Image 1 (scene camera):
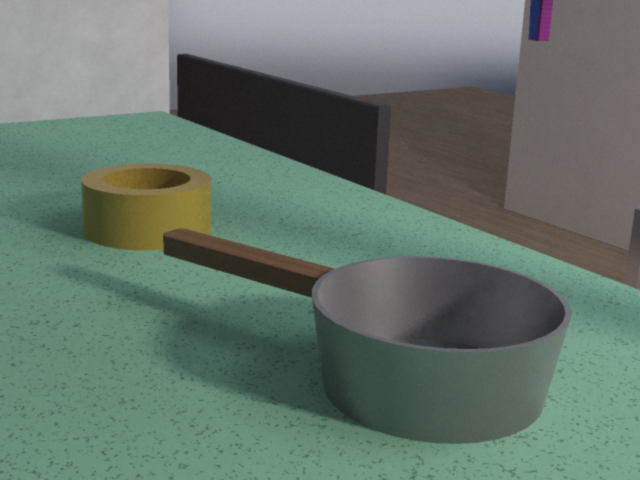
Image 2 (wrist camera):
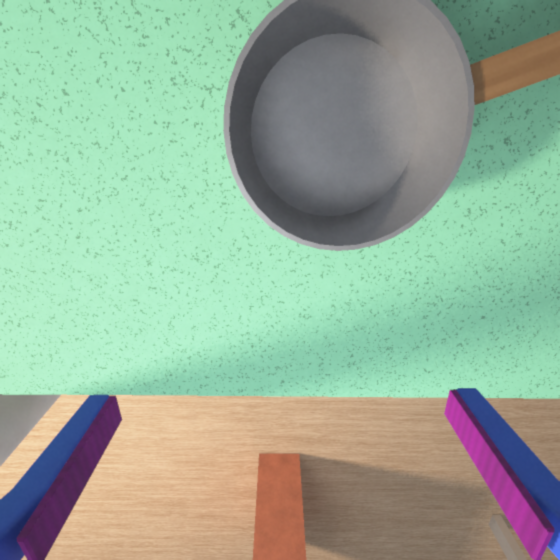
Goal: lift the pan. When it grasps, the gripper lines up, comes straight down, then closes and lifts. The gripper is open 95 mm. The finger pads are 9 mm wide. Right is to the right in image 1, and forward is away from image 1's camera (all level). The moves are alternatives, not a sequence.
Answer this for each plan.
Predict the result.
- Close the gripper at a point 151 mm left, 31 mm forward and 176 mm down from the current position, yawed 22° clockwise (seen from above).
It swings in the fingers, since they grip too far from its center of mass.
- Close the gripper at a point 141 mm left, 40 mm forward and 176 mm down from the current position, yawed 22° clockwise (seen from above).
It swings in the fingers, since they grip too far from its center of mass.
